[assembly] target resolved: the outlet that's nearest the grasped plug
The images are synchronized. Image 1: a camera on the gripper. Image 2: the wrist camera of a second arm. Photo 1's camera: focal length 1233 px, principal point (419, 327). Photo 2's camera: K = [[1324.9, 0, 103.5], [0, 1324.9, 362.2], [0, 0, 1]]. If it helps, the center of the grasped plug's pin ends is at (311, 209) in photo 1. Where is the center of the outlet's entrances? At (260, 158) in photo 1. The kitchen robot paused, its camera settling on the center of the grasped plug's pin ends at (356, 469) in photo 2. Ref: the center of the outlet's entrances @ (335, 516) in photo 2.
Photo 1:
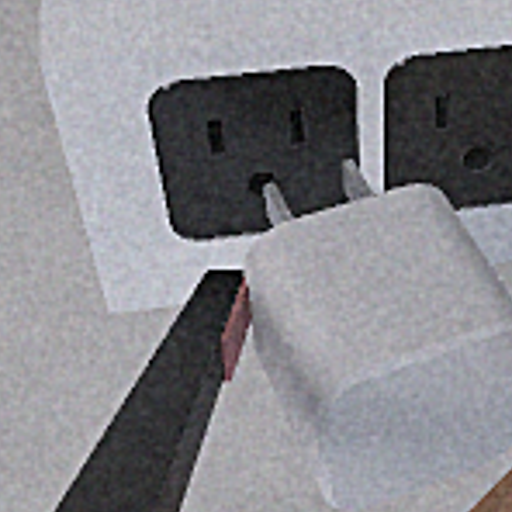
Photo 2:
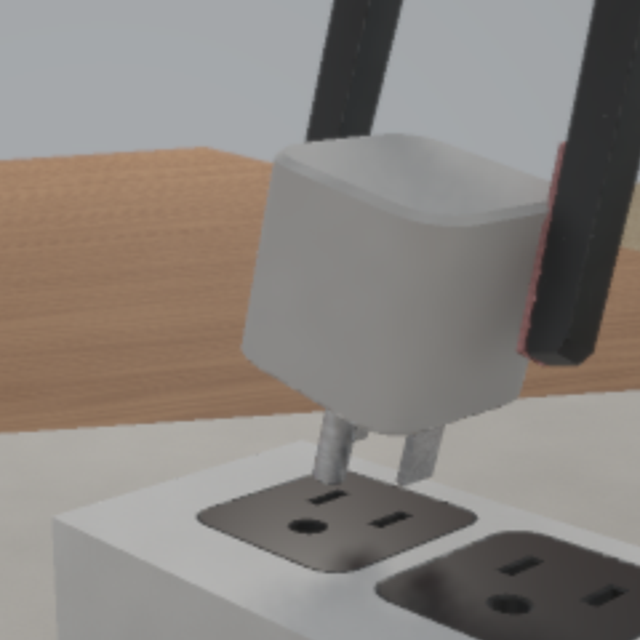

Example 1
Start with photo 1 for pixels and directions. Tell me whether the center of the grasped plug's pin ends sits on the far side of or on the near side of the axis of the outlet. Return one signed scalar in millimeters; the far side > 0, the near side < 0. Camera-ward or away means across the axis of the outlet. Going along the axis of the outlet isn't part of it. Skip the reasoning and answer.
3

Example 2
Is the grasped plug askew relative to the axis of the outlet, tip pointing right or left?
left
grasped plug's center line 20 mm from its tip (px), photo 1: (360, 298)
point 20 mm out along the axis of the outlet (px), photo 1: (274, 249)
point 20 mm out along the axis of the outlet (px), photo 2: (336, 389)
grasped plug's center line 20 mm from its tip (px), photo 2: (384, 343)
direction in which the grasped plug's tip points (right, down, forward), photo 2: [-0.11, 0.90, 0.42]
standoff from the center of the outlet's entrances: 10 mm
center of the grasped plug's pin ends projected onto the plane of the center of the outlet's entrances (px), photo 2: (355, 533)
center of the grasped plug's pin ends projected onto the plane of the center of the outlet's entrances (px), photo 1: (303, 166)
